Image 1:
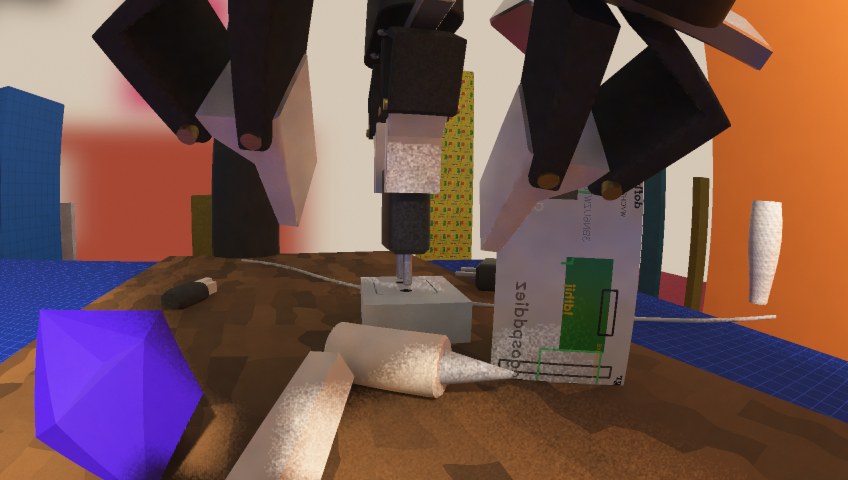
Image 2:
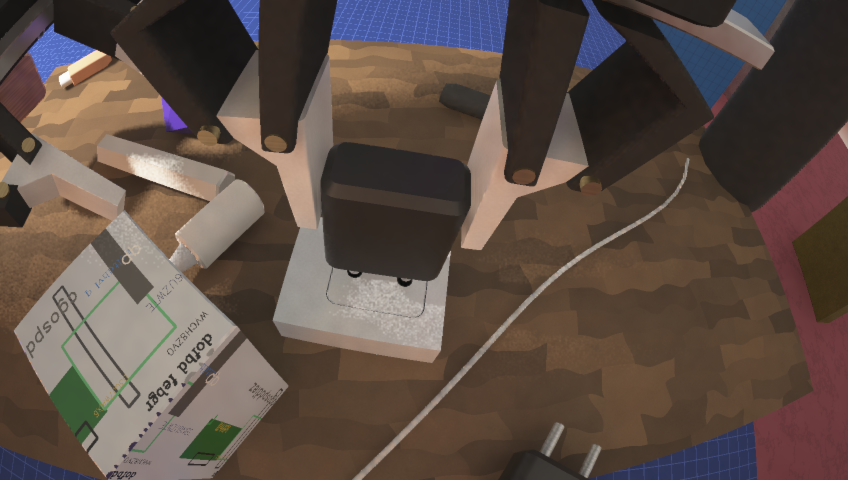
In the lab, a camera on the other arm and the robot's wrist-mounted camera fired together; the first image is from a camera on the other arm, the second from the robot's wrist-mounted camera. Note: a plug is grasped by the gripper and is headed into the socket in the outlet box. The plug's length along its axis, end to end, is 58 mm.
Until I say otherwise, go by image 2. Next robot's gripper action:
Turn the plug 3° clockwise, as seen from its upper end. Then guide it straight in.
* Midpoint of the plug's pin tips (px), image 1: [404, 281]
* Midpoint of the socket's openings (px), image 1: [403, 286]
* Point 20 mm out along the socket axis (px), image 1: [403, 246]
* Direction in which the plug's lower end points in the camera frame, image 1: [-0.01, 1.00, 0.07]
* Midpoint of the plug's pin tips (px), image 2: [380, 272]
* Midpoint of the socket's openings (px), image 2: [379, 275]
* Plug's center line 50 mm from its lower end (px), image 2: [395, 190]
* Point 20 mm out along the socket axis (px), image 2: [382, 249]
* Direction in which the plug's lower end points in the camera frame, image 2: [-0.17, 0.51, 0.84]
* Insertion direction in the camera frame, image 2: [-0.14, 0.51, 0.85]
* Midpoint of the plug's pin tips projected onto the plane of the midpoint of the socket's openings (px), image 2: [379, 275]
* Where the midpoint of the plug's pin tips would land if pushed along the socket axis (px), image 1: [403, 286]
